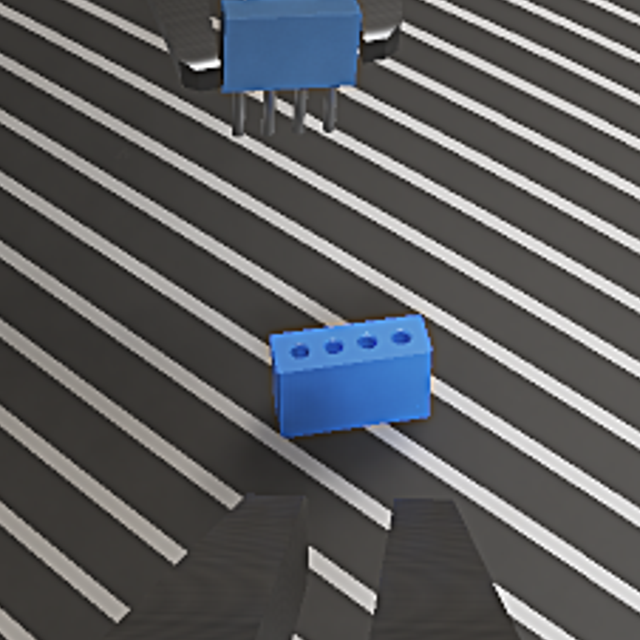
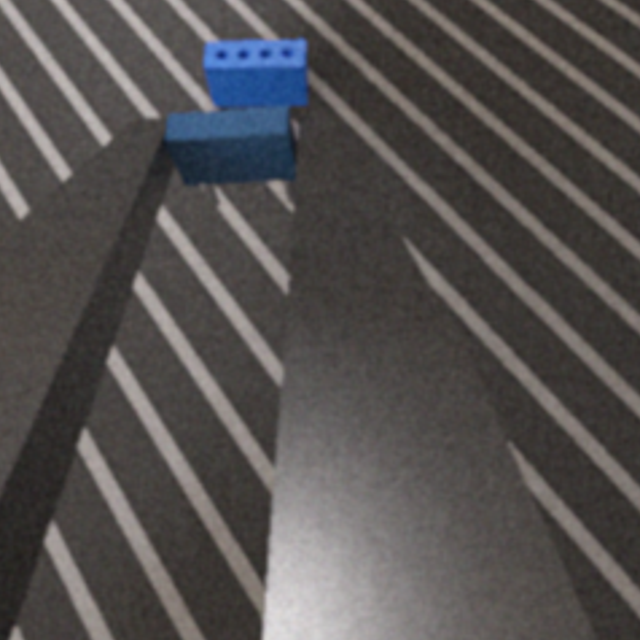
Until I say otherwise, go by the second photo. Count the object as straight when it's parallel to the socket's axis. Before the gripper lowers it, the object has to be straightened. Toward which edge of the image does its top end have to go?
Right
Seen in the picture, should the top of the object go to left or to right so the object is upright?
right
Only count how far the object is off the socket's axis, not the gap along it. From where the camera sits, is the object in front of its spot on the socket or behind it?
in front
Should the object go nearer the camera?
No
